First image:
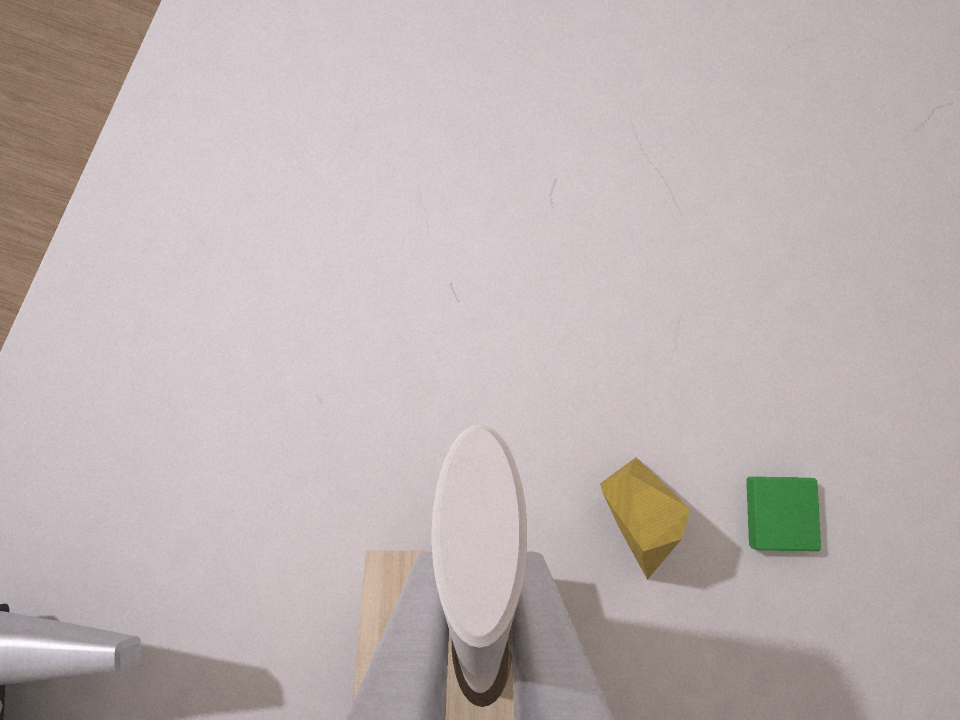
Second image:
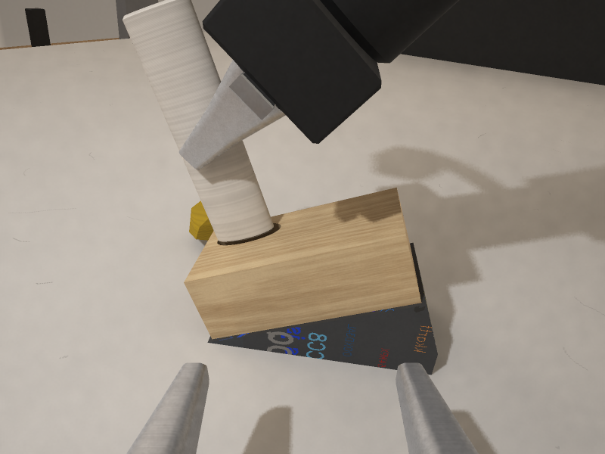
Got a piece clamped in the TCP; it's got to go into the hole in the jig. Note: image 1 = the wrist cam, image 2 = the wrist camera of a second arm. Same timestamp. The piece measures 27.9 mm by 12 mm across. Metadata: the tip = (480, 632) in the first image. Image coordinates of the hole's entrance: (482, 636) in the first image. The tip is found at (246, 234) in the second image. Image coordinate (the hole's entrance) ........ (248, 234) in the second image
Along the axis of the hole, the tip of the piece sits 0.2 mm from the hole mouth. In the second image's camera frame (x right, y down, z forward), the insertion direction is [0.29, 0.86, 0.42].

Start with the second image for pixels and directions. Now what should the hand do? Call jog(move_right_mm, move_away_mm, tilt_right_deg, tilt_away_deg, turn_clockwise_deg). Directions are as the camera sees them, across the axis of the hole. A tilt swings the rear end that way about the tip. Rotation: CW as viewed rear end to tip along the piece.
jog(1.1, 0.1, 0, 0, 0)

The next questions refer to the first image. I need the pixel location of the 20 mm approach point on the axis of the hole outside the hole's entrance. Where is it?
(482, 624)

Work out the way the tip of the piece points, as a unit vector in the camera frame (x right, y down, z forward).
[0.00, 0.50, 0.87]

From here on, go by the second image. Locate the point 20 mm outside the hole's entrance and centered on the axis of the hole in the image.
(233, 195)

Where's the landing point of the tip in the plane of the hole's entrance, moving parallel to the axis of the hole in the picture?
(246, 235)

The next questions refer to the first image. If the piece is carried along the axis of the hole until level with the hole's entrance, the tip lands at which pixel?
(480, 632)
